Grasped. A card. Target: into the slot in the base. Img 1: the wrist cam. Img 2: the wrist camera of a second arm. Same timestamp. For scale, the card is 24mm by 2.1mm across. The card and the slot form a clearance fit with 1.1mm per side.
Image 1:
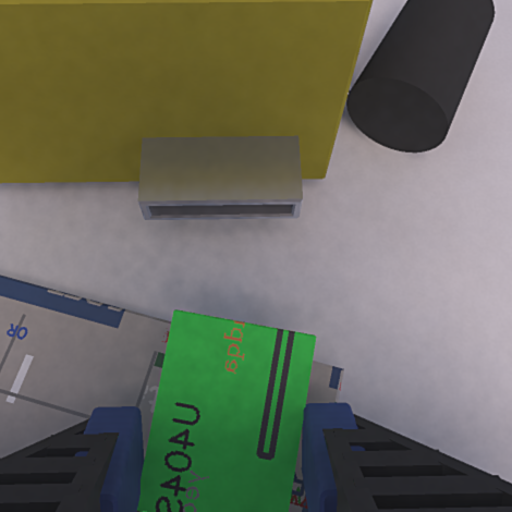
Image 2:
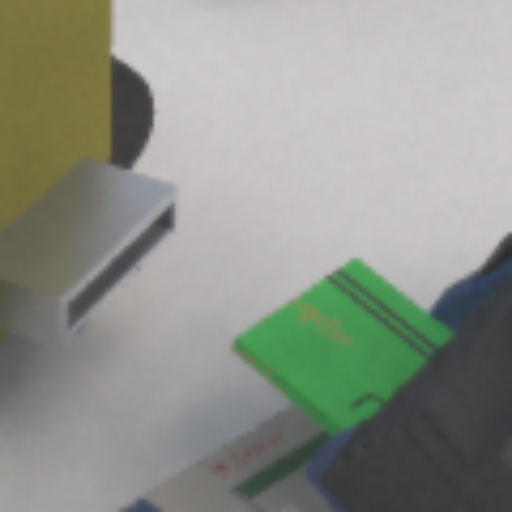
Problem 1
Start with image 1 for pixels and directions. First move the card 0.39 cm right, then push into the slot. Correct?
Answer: Not yet. That move goes the wrong way. Swing the card's tail end 11° right and 18° to the near side, pivoting on its leading end. Shift the card 0.39 cm left. Then slide it straight in.
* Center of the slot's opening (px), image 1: (221, 211)
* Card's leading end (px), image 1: (244, 322)
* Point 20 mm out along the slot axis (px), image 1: (221, 317)
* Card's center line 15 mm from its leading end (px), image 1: (228, 413)
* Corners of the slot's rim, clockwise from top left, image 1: (148, 207), (293, 205), (291, 215), (151, 217)
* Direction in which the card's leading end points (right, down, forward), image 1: [0.18, -0.97, 0.14]
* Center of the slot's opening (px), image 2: (123, 266)
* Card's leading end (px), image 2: (294, 301)
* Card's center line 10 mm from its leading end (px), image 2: (359, 354)
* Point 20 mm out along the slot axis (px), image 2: (272, 317)
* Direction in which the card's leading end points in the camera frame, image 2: [-0.66, -0.58, 0.48]
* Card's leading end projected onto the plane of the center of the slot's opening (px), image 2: (138, 249)
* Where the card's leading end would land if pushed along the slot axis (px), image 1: (242, 210)
